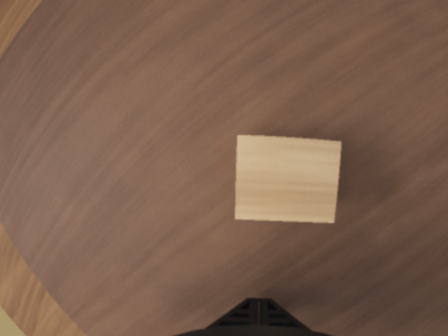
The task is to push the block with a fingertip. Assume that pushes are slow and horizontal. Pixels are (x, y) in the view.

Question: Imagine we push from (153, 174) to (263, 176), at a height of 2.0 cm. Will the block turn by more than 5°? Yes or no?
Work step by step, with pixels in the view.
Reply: In the view, it goes mostly right.
The center of mass is at (284, 175).
The push's line passes through the center of mass.
Pushing right, through the center of mass, slides it with almost no turn.
Answer: No
